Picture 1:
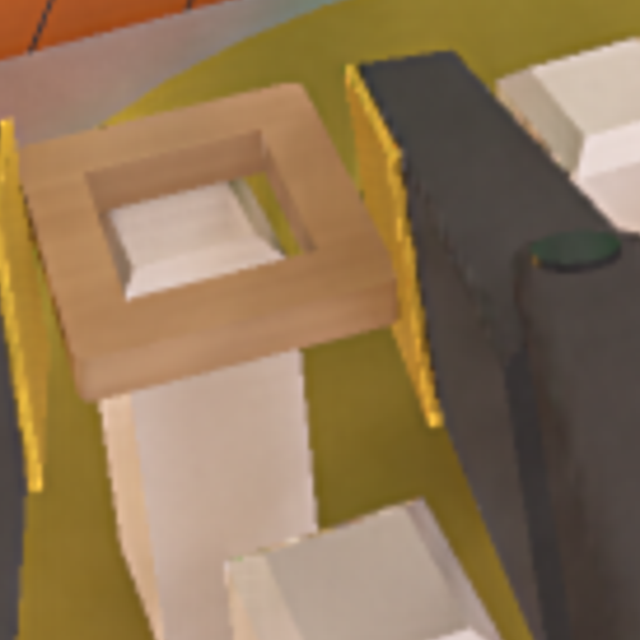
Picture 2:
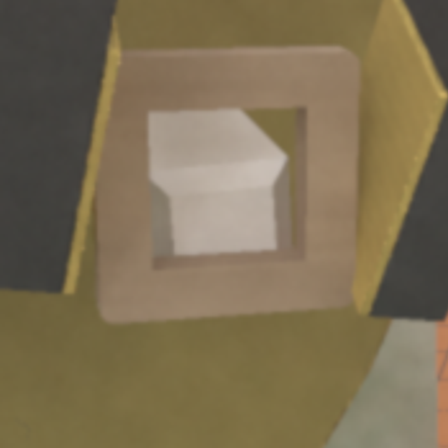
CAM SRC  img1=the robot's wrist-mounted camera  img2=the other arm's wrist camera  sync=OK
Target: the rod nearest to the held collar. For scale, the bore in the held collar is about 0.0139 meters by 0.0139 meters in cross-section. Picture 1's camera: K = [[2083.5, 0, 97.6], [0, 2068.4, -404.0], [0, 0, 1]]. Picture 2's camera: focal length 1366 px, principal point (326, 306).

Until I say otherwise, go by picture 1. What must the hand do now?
Turn the held collar 3.5° counterclockwise, as seen from its tail end. Move the held collar 1.6 mm left and 6.0 mm away from the camera. Then push it straight on.

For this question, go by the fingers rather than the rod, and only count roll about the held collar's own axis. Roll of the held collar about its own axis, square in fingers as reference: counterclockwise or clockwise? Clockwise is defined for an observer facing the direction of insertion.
Counterclockwise
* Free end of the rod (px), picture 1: (175, 211)
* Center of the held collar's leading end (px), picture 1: (201, 253)
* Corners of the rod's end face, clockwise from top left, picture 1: (98, 189), (213, 157), (255, 233), (134, 268)
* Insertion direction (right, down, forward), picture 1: [0.11, 0.91, 0.40]
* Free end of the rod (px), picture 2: (225, 241)
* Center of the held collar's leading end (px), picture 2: (221, 178)
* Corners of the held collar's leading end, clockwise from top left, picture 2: (85, 51), (347, 45), (342, 292), (96, 309)
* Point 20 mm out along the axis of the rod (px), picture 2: (270, 311)
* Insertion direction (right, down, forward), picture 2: [-0.25, -0.32, 0.92]
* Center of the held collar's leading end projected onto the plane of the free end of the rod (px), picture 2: (219, 176)
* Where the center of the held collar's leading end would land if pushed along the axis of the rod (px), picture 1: (202, 262)

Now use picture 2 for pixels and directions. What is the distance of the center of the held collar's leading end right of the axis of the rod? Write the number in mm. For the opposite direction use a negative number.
-0.4
